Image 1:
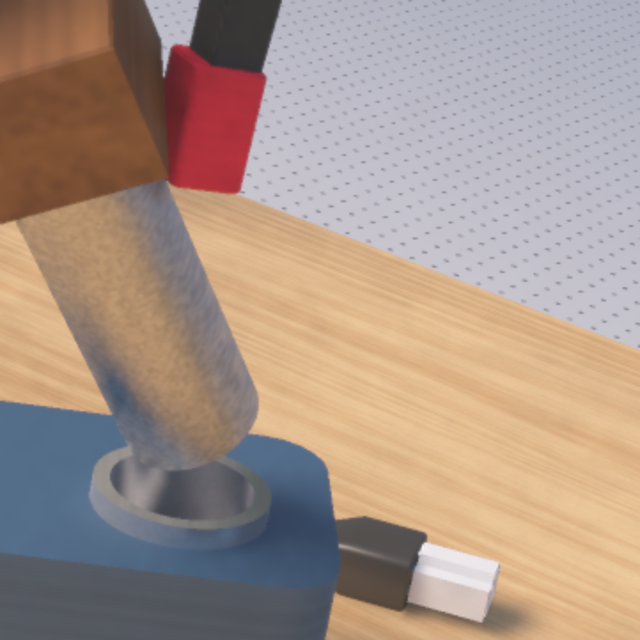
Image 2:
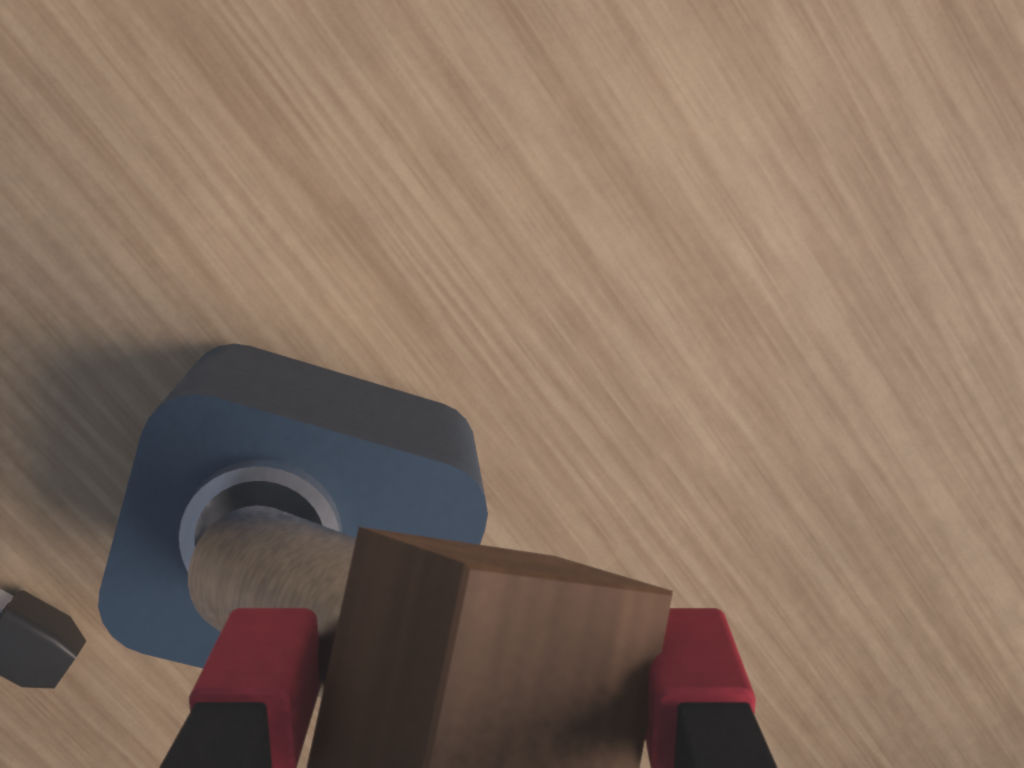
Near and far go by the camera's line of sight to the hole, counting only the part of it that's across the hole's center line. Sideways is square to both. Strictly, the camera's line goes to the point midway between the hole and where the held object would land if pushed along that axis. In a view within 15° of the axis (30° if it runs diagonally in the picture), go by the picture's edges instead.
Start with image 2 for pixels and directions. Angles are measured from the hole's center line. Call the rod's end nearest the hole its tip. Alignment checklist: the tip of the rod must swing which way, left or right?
right
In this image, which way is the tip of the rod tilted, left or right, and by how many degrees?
Left, 26 degrees
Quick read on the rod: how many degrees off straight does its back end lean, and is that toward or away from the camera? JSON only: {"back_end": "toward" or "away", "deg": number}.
{"back_end": "toward", "deg": 22}
